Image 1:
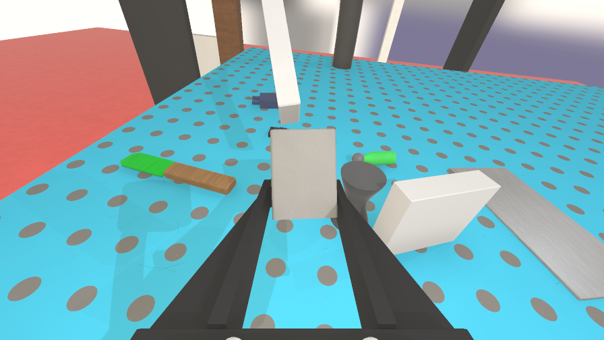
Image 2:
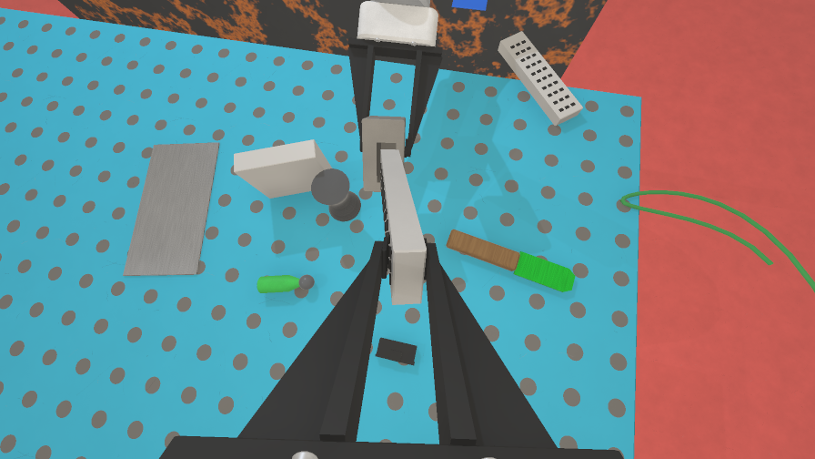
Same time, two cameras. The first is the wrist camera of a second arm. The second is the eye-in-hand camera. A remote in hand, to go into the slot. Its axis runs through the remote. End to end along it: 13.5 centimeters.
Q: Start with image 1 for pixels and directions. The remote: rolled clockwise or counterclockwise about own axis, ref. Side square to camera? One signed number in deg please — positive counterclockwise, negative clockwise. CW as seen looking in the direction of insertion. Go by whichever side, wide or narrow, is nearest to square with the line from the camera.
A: 3
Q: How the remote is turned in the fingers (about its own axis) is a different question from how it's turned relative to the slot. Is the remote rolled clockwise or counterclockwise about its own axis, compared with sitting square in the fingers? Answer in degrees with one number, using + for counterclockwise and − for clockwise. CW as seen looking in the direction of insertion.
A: -1
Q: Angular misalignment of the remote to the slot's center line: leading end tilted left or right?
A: Right
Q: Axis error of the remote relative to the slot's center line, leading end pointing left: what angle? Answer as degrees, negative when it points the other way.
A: -8
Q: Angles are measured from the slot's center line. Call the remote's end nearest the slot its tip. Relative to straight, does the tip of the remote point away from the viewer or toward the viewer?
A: toward
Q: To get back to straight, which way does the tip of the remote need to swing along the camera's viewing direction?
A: Away from the camera
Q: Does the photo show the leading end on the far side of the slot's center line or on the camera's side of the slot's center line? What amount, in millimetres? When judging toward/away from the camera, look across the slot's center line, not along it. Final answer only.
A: Far side, 1.0 mm
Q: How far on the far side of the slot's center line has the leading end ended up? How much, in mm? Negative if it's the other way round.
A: 1.0
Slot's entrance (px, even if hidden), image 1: (296, 137)
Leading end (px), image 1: (289, 115)
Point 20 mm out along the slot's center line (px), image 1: (295, 109)
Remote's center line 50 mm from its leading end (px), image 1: (279, 51)
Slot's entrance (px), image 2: (386, 163)
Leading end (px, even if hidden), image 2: (389, 168)
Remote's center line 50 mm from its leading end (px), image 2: (394, 195)
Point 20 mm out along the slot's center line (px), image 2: (384, 168)
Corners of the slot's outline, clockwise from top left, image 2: (376, 142), (396, 143), (395, 183), (376, 182)
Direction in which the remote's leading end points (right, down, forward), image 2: [-0.11, -0.54, 0.83]
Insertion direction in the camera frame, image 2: [0.01, -0.40, 0.92]
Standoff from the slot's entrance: 16.1 mm
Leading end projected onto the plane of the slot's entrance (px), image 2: (390, 164)
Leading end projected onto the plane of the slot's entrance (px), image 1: (290, 138)
